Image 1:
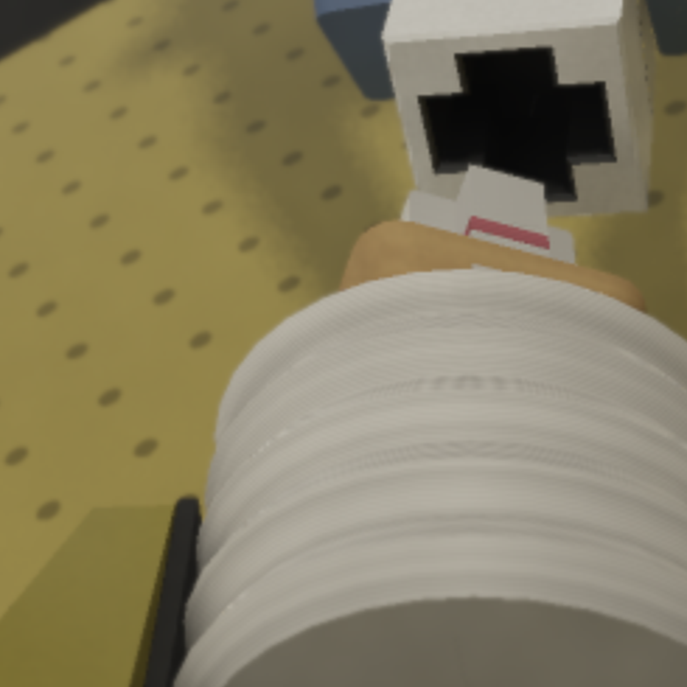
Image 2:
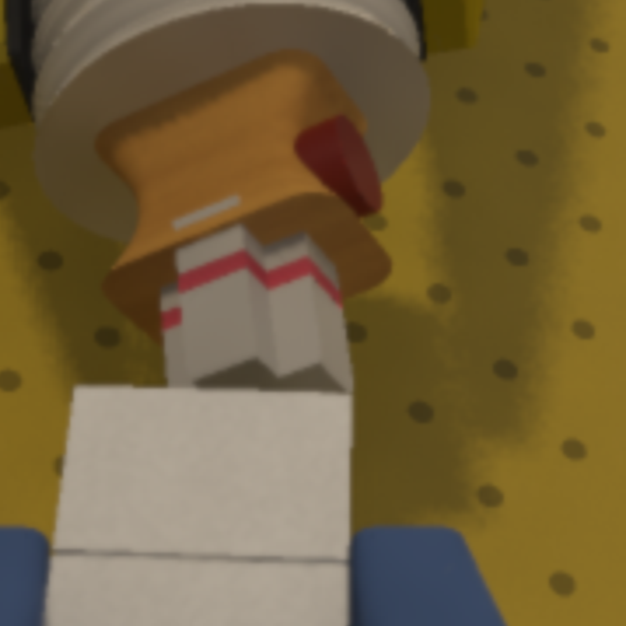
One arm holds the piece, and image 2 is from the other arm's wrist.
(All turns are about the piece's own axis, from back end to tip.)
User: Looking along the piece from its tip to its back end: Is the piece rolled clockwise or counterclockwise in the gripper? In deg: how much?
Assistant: Counterclockwise, 20°
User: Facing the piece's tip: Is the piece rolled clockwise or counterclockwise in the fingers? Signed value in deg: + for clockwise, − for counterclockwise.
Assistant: -20
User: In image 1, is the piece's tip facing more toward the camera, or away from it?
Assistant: Away
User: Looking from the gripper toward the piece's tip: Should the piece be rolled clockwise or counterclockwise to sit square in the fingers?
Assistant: Counterclockwise
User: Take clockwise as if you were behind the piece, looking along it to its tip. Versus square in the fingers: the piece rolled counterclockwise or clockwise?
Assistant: Clockwise
